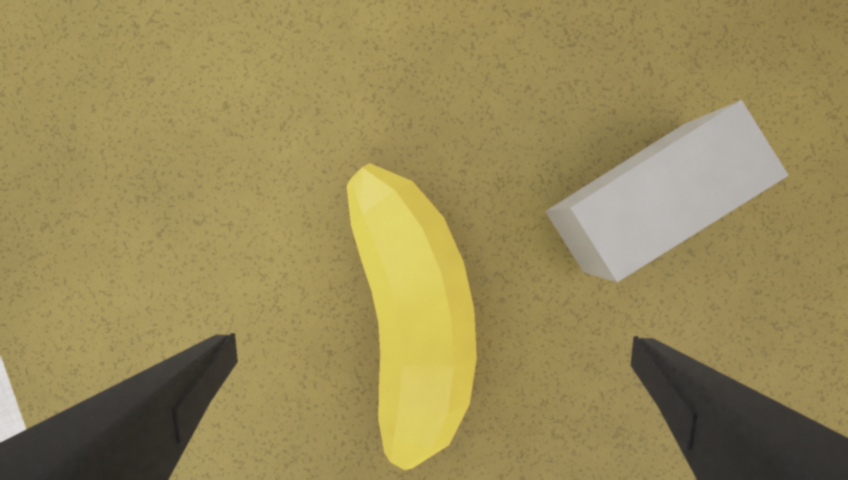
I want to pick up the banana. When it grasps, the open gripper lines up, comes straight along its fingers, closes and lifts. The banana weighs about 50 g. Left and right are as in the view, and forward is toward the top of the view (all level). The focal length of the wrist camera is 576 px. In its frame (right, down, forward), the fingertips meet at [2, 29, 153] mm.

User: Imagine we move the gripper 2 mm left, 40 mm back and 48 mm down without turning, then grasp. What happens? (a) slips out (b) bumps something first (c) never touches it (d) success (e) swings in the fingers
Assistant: d

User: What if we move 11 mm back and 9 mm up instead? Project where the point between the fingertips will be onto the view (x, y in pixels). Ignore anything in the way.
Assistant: [433, 401]

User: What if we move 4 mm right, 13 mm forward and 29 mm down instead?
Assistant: [444, 289]

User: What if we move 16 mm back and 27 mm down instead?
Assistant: [433, 380]
